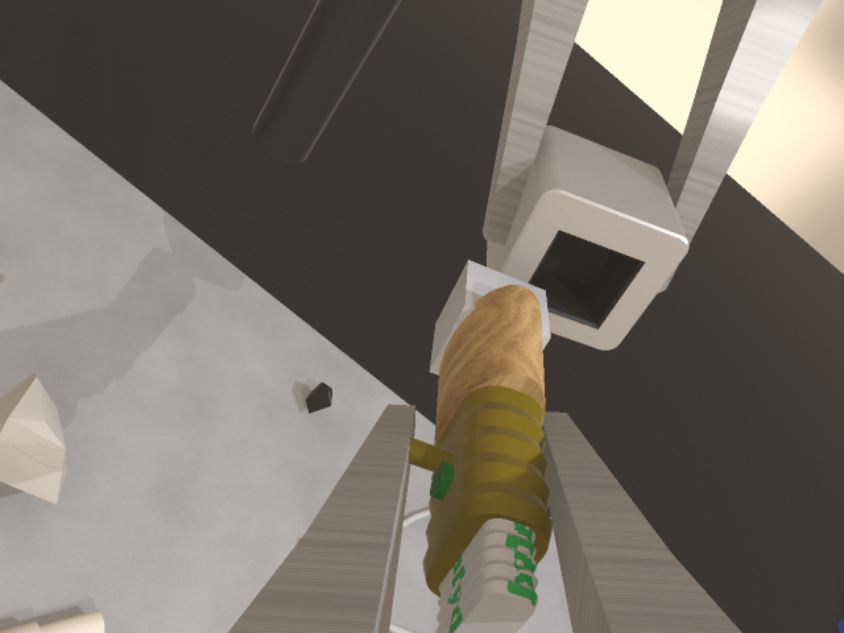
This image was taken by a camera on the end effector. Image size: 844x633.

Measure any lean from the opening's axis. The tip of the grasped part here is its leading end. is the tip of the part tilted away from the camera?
yes
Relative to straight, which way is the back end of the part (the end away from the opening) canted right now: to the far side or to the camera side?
Camera side
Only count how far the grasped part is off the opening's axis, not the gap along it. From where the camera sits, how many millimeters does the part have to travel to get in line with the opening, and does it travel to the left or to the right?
24.7 mm, to the right
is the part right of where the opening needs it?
no
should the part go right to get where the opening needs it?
yes
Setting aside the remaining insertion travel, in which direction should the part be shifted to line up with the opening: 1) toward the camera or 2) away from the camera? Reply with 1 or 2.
1
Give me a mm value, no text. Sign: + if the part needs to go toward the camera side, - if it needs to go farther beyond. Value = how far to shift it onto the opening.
4.7
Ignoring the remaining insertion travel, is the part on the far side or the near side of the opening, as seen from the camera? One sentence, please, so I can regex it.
It is on the far side.
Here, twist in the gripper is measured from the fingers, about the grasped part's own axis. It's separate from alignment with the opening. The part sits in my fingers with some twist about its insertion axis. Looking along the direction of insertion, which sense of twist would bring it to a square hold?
Counterclockwise
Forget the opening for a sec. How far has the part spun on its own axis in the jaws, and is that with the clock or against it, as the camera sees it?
21 degrees with the clock
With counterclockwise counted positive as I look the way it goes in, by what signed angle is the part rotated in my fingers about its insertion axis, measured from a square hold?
-21°
